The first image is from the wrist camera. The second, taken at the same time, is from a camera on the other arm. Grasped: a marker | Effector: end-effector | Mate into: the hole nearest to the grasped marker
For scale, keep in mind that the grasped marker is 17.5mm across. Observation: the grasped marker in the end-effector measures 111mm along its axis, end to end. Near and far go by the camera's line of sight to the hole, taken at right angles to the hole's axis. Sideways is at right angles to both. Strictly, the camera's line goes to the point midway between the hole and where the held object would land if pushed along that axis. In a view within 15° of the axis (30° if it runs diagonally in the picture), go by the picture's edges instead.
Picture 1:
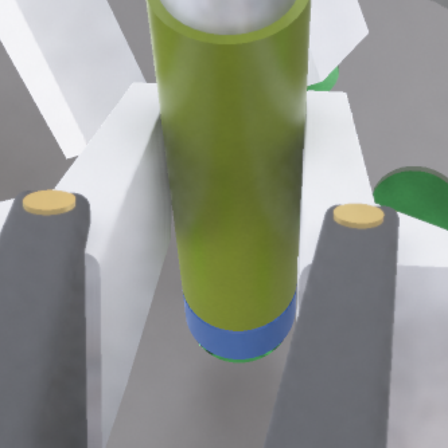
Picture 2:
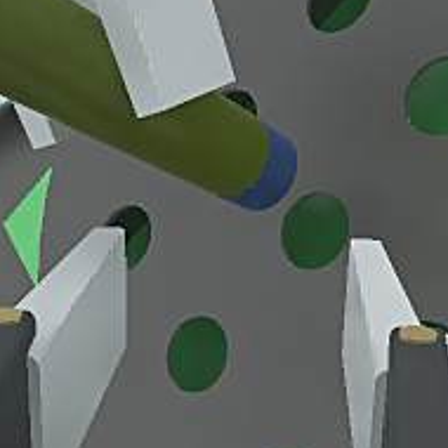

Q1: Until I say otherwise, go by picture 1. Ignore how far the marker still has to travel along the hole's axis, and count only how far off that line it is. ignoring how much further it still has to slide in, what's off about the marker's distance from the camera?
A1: it's too close
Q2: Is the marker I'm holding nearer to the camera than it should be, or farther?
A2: It's nearer than it should be.
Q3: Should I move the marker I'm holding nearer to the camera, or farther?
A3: I should move it farther.
